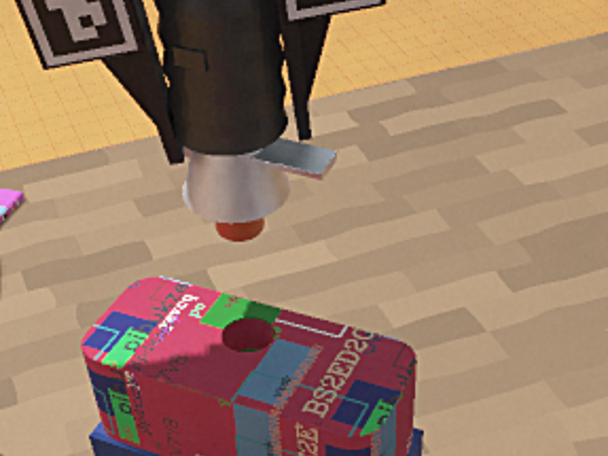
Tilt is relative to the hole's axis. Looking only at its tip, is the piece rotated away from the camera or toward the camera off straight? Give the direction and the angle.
Away from the camera, 3°
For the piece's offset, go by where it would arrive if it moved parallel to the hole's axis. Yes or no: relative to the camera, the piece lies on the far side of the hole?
Yes
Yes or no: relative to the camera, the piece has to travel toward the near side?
Yes
